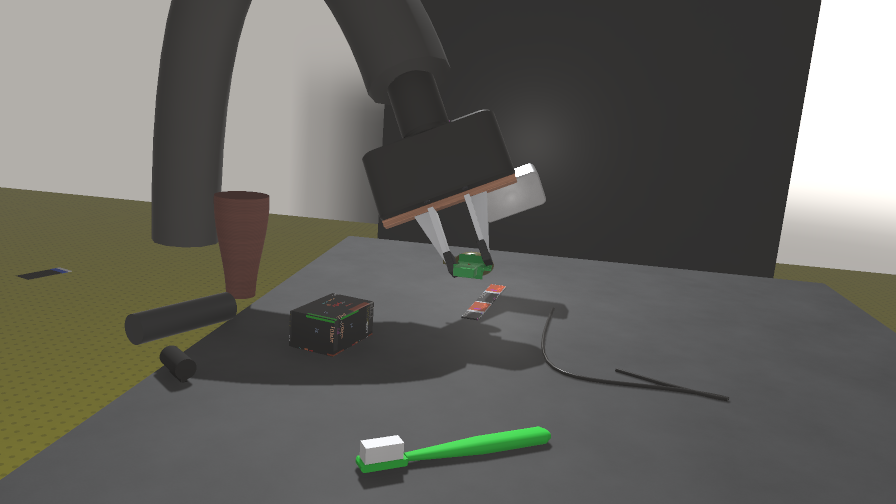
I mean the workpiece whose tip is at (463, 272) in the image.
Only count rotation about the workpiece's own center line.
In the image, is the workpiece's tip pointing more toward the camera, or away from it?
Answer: toward
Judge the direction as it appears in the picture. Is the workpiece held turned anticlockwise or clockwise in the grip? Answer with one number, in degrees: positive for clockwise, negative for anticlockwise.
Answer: 25
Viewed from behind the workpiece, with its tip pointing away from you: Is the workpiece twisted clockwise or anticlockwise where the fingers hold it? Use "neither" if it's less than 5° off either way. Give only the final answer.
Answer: anticlockwise
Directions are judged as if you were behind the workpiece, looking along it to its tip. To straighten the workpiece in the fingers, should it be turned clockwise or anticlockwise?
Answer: clockwise
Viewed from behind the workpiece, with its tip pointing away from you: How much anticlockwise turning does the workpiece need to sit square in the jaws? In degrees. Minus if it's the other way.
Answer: -25
